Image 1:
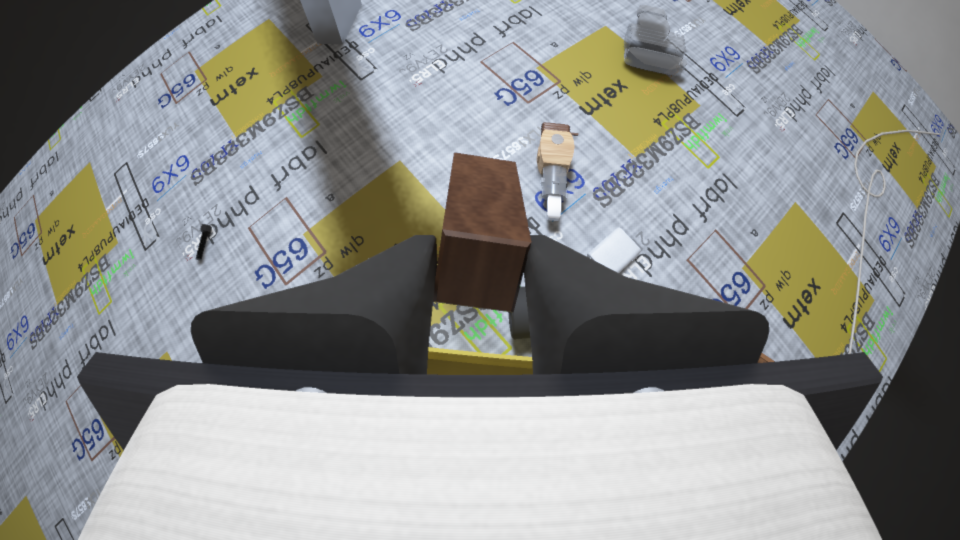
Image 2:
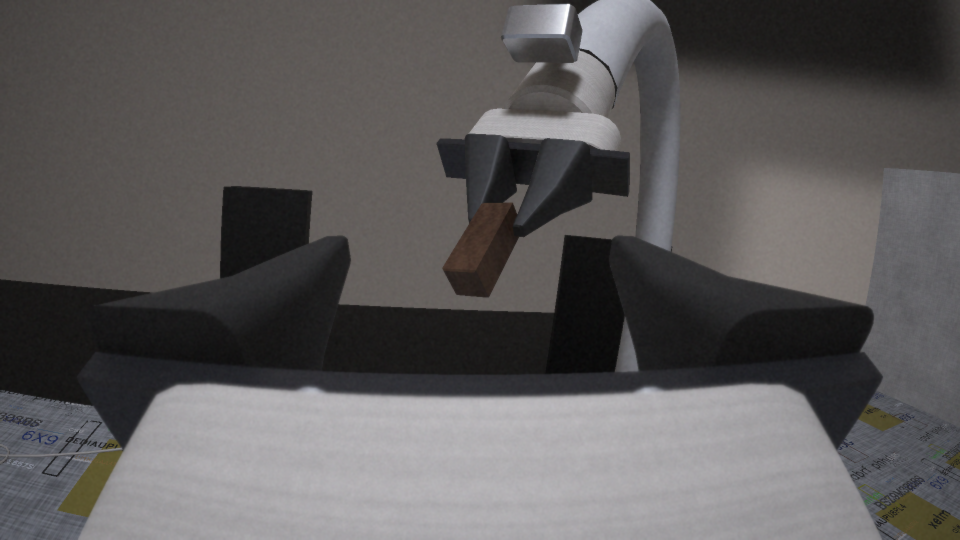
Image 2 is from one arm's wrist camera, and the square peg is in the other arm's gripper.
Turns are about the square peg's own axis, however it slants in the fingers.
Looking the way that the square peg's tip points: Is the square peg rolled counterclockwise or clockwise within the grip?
clockwise
